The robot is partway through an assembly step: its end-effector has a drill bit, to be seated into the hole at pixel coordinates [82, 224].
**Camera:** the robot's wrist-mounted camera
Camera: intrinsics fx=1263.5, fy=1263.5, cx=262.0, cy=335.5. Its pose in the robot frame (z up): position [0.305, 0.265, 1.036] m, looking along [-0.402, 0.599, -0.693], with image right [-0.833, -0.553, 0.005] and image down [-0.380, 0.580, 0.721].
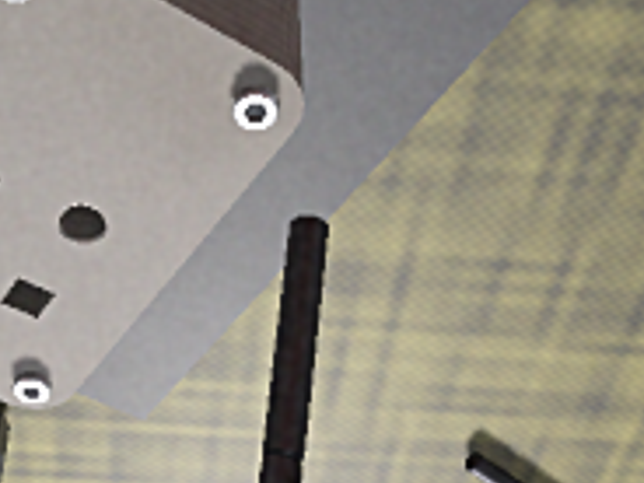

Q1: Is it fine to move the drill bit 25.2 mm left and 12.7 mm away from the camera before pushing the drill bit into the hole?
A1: No. Tilt the drill bit's back end 5.2° right and 20.4° toward the camera, pivoting on its leading end. Then make that move, and slide it straight in.

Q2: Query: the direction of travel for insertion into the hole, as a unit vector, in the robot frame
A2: [0.00, 0.00, -1.00]

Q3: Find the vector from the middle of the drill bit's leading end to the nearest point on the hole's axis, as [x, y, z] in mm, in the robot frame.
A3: [15.9, 23.3, 0.0]

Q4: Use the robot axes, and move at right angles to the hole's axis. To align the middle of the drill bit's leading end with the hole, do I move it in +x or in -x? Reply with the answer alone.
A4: +x

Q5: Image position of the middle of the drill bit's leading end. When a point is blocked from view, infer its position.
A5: x=309, y=222

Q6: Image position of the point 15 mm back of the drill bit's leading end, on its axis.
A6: x=294, y=352

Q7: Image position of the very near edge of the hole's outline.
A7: x=81, y=207

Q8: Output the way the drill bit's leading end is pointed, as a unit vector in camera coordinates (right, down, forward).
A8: [0.11, -0.91, 0.40]

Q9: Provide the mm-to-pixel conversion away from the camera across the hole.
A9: 6.4

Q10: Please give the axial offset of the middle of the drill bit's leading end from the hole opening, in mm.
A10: 12.0 mm

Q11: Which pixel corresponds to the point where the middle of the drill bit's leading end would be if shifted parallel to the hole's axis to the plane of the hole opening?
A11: x=306, y=152

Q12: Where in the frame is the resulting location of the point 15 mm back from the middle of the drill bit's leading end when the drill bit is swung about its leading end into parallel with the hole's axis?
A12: x=314, y=324
